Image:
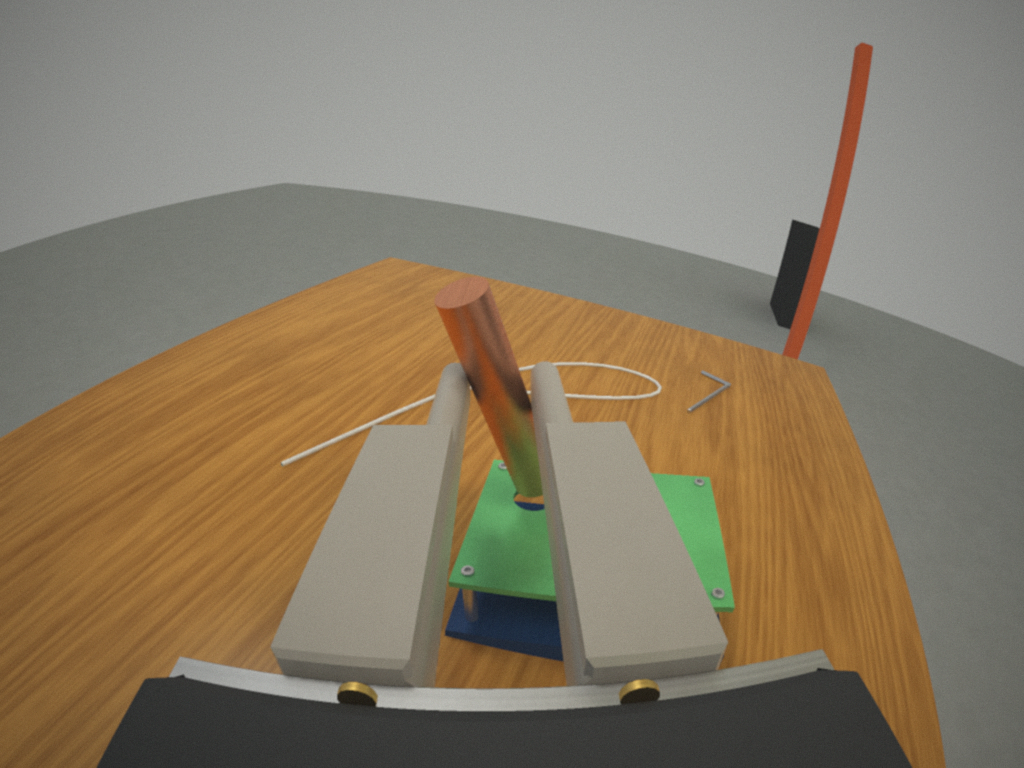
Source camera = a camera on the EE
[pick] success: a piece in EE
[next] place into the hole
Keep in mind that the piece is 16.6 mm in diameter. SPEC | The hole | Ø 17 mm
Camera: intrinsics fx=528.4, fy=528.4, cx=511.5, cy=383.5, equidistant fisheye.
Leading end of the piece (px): (535, 480)
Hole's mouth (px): (534, 497)
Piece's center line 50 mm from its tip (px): (497, 385)
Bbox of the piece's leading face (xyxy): [514, 464, 556, 497]
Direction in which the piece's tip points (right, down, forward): [0.27, 0.74, 0.61]

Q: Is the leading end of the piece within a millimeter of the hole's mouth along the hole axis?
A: No
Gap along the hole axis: 0.0113 m
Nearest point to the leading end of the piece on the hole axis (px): (534, 475)
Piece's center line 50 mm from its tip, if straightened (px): (537, 362)
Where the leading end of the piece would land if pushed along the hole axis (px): (534, 502)

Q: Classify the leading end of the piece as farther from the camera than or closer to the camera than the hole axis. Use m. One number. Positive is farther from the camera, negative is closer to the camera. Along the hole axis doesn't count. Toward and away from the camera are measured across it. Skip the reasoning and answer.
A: -0.0034

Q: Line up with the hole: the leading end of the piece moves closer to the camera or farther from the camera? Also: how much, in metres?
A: Farther, 0.0034 m

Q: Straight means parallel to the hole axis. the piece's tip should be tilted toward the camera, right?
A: yes

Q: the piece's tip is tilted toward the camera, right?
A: no

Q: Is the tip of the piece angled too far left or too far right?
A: Too far right

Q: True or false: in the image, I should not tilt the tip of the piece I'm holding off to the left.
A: False
